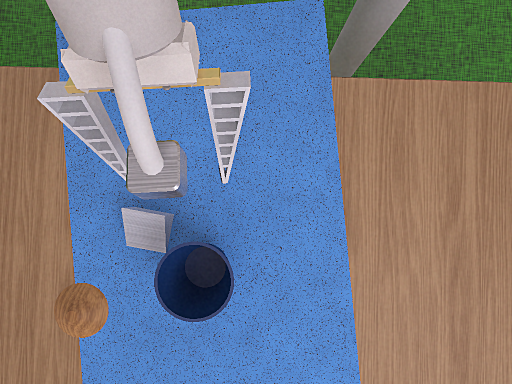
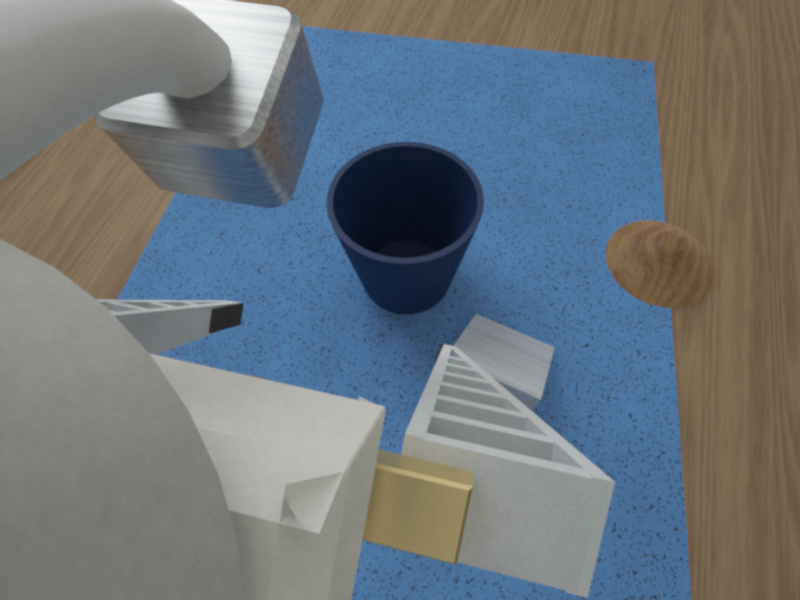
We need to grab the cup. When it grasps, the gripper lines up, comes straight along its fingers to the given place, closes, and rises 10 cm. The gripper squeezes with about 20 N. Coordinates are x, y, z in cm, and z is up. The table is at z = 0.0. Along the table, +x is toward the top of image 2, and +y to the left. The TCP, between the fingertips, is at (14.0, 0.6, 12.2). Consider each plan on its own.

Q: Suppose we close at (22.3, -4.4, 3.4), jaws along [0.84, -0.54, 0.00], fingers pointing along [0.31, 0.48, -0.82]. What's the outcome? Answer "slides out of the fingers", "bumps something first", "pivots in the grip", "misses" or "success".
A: slides out of the fingers

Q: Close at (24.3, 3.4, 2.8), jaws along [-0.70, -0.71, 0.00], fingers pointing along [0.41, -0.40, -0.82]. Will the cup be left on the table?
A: Yes

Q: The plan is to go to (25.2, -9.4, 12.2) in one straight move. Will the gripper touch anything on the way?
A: No.

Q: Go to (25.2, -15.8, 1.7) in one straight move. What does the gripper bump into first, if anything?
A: The cup

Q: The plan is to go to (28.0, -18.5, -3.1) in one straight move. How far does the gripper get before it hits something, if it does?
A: About 9.7 cm
